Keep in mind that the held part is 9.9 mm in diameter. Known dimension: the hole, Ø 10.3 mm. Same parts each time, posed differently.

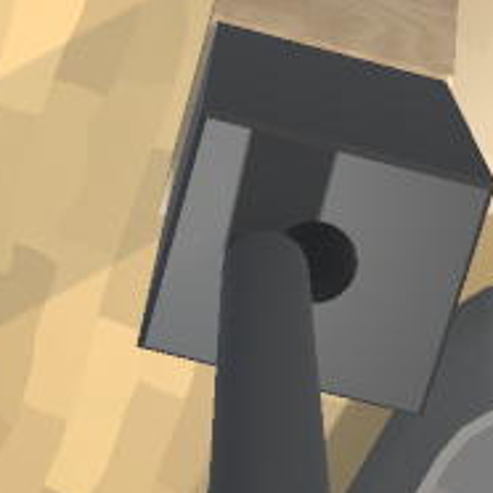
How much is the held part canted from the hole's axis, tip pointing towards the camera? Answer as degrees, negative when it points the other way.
0

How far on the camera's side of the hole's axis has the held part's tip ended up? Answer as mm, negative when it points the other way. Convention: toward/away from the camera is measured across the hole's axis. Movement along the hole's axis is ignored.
0.5

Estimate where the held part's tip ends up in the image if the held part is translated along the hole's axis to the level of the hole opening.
(264, 260)

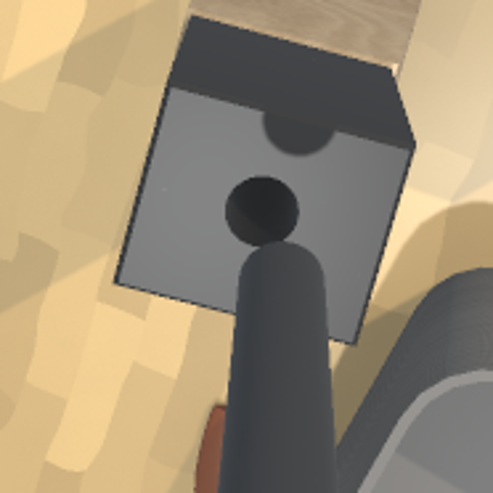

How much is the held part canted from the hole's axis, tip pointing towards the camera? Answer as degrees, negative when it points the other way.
0

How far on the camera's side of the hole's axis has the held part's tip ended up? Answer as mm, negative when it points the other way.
2.6

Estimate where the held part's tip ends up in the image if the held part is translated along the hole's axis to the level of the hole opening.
(282, 194)

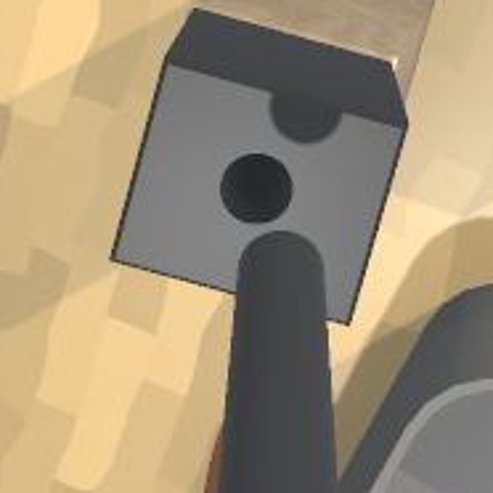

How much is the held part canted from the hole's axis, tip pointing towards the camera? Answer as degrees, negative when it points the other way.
4

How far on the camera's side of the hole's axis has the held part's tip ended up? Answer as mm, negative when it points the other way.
0.8

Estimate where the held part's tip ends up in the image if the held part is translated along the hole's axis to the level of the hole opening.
(287, 186)

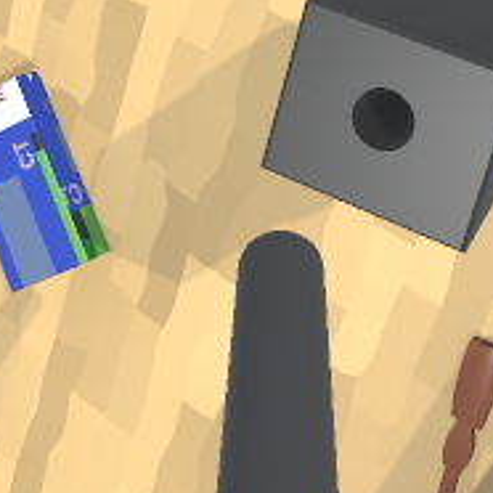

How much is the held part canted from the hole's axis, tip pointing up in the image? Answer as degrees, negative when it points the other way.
0

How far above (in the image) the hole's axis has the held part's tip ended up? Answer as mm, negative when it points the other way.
-1.5

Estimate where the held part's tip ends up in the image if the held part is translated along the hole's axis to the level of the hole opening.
(402, 131)

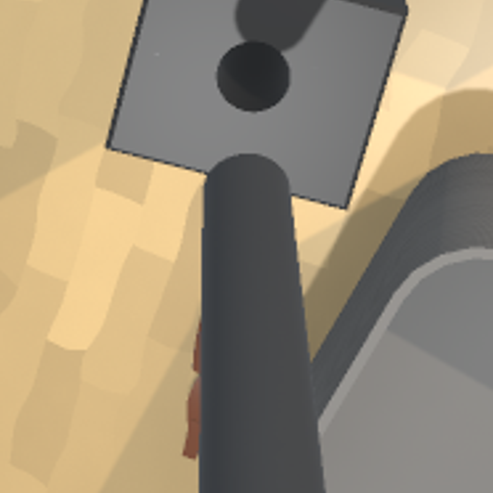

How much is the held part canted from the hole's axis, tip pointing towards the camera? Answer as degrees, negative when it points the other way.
7

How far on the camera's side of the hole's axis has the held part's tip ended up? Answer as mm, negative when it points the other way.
-2.7

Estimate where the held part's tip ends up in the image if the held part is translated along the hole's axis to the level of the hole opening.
(253, 95)

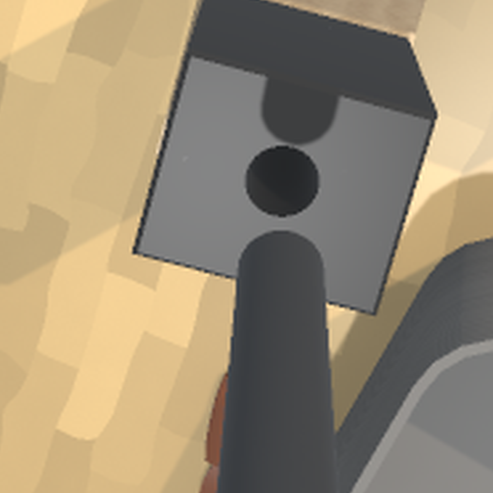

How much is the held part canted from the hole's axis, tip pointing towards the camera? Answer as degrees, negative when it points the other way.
0

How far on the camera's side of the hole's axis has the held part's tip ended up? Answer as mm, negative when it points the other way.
0.0

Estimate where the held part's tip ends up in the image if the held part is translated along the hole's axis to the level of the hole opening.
(282, 181)

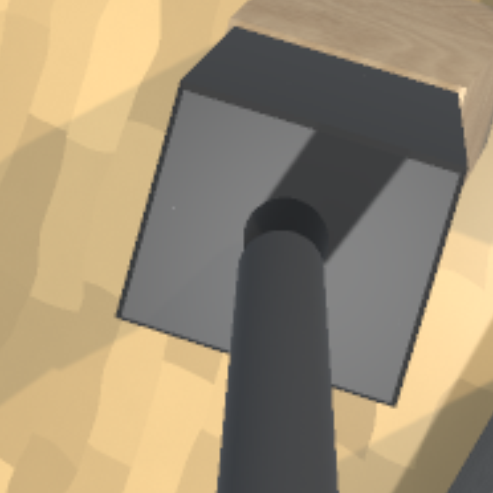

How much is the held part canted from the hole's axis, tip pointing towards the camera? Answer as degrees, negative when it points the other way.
3

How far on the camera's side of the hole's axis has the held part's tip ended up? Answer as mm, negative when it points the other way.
-1.8

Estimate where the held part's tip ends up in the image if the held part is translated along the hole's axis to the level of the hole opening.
(284, 254)
